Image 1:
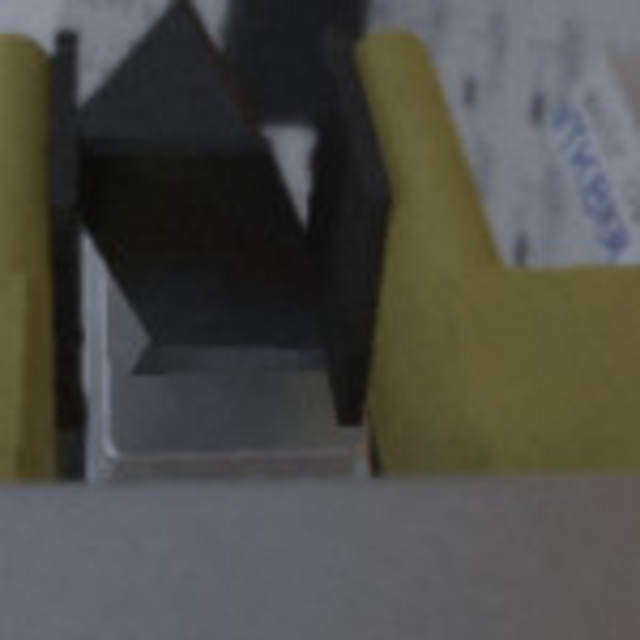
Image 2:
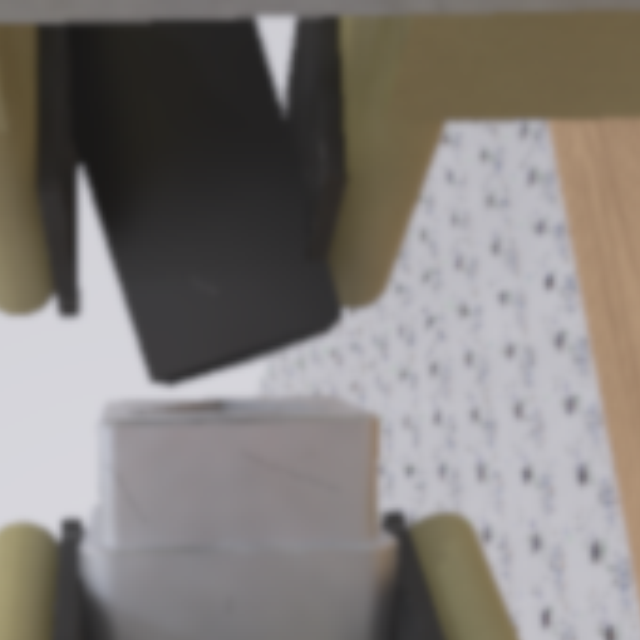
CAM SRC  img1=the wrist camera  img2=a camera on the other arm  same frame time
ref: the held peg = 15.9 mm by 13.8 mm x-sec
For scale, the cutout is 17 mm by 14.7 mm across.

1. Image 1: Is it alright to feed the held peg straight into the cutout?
No. Tilt the held peg's rear end 18 degrees right, pivoting on its leading end. Turn it 11 degrees counterclockwise, as seen from its rear end. Shift the held peg 2.1 mm left. Then slide it straight in.

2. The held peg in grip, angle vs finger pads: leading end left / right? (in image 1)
right
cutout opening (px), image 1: x=229, y=317
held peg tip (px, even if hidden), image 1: x=258, y=300
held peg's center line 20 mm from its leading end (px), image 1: x=198, y=169
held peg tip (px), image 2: x=254, y=360
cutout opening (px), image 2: x=228, y=406
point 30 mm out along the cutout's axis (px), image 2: x=226, y=5
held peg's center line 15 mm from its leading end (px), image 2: x=198, y=176
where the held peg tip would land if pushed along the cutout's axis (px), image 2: x=254, y=406
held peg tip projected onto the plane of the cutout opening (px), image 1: x=255, y=318
